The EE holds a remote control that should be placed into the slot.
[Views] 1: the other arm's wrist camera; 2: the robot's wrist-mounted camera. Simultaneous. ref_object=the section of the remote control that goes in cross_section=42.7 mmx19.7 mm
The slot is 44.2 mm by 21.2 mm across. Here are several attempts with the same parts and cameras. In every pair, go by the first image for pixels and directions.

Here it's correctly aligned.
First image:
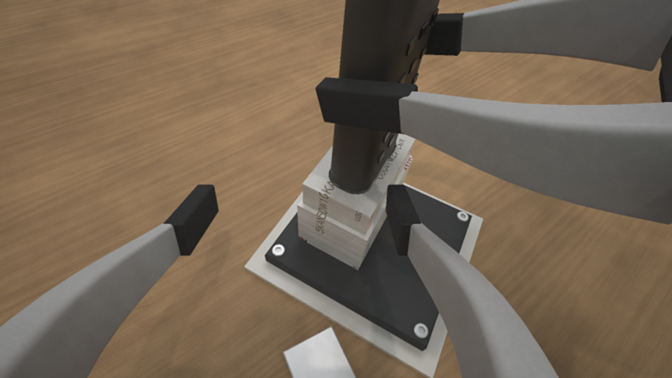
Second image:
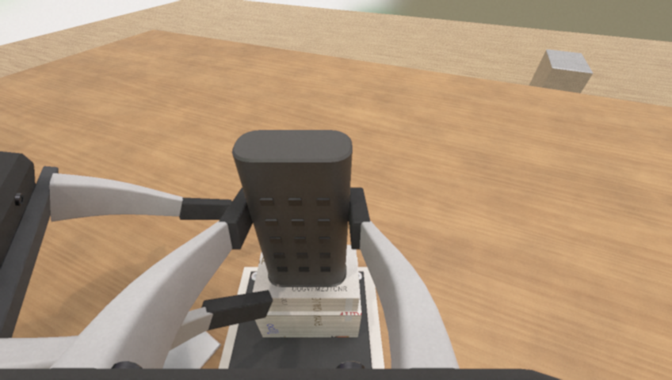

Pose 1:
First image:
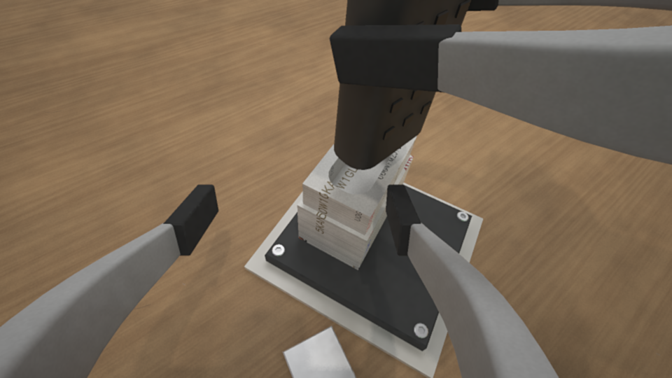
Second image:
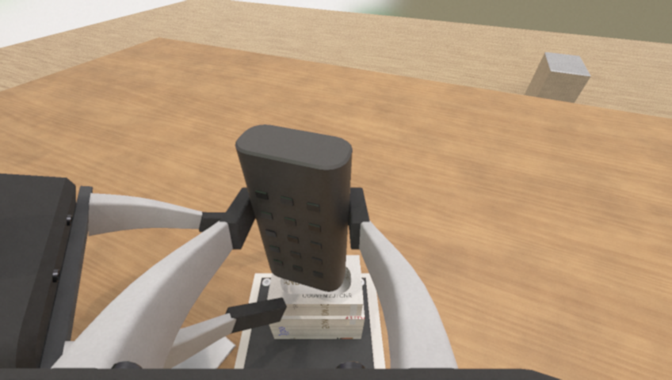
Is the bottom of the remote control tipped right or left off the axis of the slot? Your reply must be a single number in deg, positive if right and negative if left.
0
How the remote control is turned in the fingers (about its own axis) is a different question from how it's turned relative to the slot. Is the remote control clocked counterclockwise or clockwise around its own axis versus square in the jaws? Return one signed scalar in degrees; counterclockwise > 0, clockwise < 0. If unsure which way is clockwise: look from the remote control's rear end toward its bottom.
-18
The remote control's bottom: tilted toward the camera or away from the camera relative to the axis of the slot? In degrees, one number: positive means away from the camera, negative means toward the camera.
0
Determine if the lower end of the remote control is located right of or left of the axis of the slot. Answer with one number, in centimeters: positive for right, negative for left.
0.5
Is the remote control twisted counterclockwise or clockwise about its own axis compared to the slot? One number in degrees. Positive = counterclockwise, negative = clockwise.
-18
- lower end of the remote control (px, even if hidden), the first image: (379, 137)
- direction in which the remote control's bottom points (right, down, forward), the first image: [-0.07, 0.59, 0.80]

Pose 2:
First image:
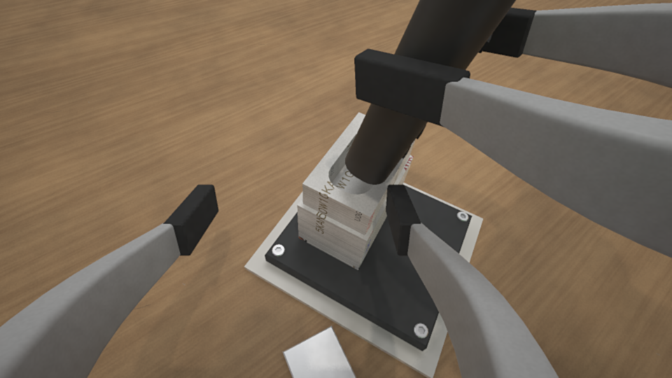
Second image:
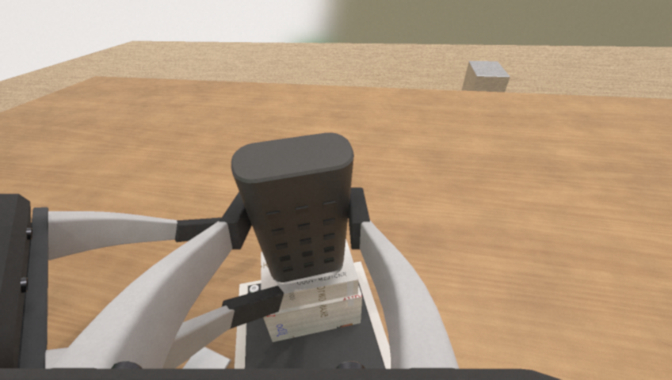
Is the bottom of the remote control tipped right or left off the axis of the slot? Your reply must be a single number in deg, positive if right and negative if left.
-11
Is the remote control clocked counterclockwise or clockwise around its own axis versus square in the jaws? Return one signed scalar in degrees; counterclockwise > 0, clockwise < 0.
13
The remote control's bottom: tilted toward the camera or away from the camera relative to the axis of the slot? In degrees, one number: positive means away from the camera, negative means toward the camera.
3
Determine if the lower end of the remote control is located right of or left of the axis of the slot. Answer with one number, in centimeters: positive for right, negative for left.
0.5
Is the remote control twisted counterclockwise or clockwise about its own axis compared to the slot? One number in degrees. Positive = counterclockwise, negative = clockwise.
2
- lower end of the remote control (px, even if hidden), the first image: (378, 147)
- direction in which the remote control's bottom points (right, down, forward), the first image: [-0.25, 0.50, 0.83]

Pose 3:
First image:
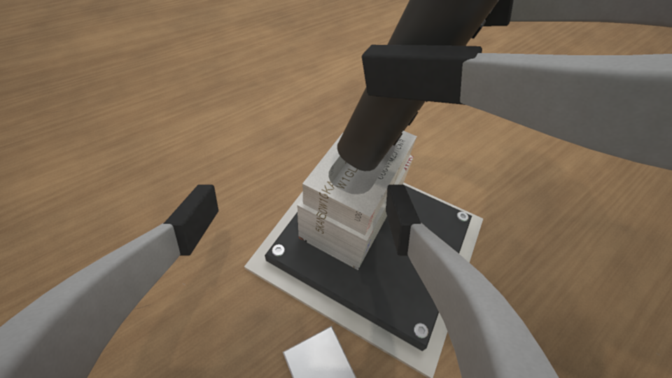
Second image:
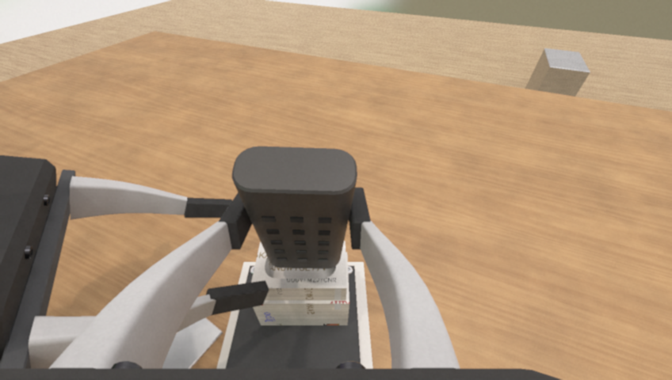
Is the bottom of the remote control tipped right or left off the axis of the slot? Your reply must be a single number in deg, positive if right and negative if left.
-14
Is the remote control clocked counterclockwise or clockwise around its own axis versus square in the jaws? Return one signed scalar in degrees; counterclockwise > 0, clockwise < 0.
0
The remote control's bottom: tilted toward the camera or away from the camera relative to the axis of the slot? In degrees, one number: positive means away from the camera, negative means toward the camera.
2
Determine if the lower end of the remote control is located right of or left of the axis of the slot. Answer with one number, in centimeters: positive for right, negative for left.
0.1
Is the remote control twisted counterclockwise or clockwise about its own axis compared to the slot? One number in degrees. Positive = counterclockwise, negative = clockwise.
0
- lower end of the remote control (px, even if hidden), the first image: (370, 136)
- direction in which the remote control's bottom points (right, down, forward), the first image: [-0.30, 0.50, 0.81]
